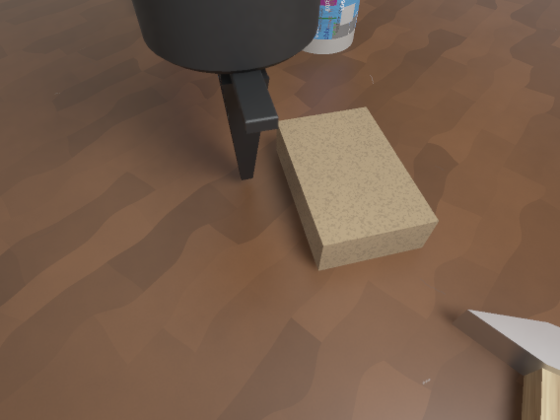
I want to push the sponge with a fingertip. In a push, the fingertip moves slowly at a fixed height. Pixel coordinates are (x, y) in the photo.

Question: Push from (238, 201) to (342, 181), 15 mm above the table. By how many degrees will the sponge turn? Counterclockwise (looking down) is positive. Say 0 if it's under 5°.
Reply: 0
